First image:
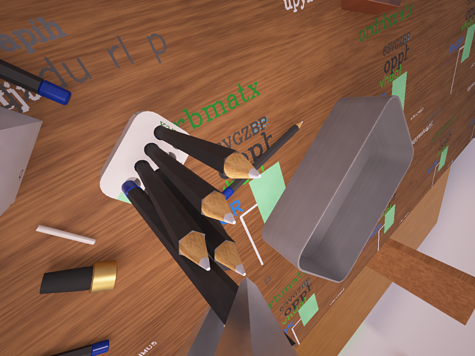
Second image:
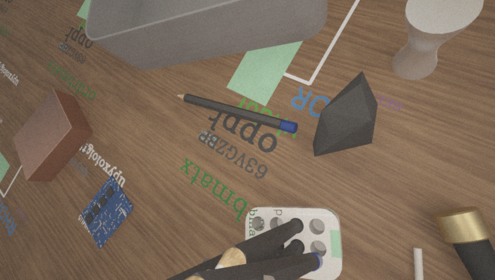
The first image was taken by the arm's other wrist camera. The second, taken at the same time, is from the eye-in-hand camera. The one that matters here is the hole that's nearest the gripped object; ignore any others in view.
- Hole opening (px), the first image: (132, 184)
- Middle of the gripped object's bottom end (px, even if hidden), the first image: (129, 186)
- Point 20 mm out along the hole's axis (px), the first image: (136, 193)
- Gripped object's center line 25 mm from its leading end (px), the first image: (141, 200)
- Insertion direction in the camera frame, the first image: [-0.53, -0.28, 0.80]
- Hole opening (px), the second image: (318, 248)
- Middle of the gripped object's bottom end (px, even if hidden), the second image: (315, 260)
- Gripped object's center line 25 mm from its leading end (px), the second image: (307, 263)
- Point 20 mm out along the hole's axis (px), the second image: (314, 255)
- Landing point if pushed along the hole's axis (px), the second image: (317, 255)
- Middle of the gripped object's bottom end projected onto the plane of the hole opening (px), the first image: (127, 181)

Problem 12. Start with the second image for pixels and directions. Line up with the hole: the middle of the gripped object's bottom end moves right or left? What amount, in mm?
1 mm right

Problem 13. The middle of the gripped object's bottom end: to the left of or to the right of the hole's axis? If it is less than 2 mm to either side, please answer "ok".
ok

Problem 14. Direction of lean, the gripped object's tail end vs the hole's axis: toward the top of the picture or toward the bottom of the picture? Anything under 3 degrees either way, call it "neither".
Up

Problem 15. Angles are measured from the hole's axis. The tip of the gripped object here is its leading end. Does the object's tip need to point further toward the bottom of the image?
No

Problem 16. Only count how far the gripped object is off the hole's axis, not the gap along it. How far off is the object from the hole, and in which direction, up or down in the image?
4 mm down

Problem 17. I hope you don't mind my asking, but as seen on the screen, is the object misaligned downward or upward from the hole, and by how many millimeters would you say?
Downward, 4 mm

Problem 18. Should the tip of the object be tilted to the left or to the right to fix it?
The tip should be tilted to the left.

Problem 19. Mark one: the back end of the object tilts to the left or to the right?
left

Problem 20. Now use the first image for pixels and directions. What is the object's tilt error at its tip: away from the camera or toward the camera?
The tip is off by 4° toward the camera.
